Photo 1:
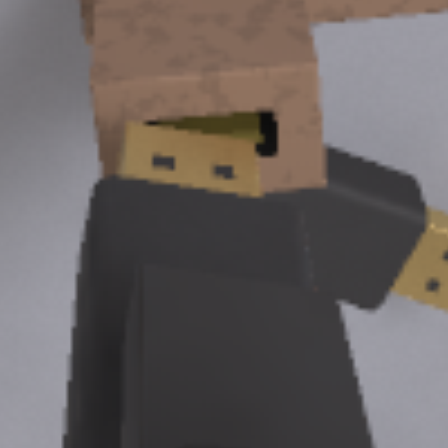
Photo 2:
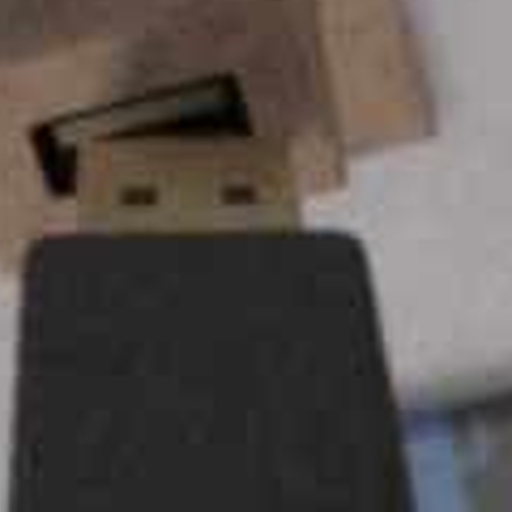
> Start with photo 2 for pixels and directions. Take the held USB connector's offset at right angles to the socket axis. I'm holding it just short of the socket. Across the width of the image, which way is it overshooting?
To the right.
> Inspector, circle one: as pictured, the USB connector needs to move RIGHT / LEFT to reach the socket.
Left
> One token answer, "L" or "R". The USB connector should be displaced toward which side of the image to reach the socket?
L
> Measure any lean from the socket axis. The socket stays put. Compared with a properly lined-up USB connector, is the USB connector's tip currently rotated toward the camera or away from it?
The tip is rotated 3° toward the camera.
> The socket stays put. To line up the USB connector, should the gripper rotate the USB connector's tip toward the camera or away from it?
Rotate the tip 3° away from the camera.
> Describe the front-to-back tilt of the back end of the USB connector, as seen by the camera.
Leaning away from the camera
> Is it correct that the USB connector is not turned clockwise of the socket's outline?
No
